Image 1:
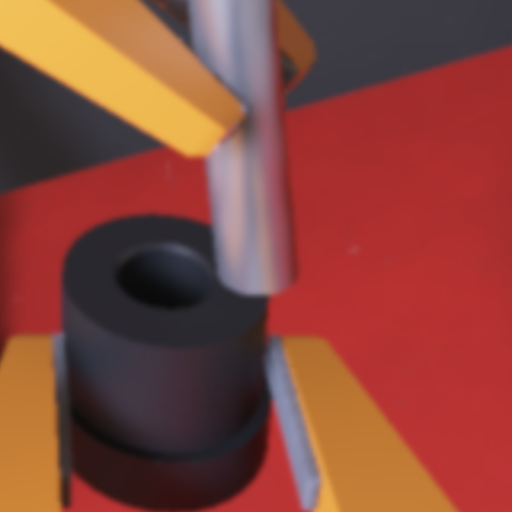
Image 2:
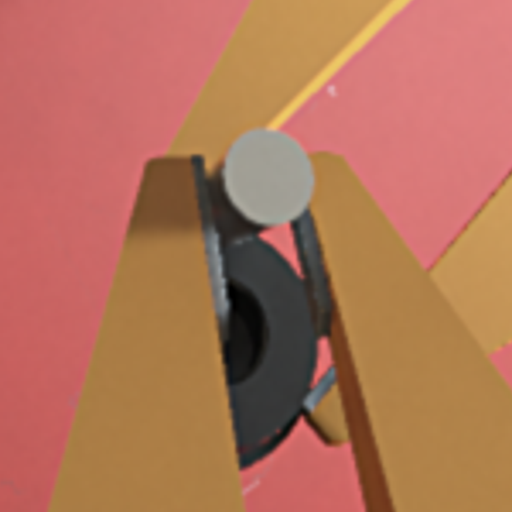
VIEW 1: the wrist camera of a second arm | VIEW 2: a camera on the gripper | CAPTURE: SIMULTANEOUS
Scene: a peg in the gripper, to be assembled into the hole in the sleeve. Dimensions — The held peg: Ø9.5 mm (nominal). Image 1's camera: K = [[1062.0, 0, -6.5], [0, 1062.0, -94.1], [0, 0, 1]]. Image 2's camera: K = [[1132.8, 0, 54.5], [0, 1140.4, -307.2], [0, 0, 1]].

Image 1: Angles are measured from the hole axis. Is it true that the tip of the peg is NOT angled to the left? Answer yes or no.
yes
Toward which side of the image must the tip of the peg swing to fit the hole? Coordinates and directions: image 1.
Left
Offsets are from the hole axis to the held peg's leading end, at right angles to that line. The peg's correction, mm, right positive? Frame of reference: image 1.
-11.3 mm
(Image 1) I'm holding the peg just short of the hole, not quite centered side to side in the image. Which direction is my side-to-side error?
Rightward.
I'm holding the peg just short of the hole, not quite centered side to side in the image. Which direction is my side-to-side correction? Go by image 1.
Leftward.
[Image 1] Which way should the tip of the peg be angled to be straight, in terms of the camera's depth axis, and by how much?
Away from the camera, 3°
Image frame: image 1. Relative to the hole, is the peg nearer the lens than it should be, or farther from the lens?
Nearer
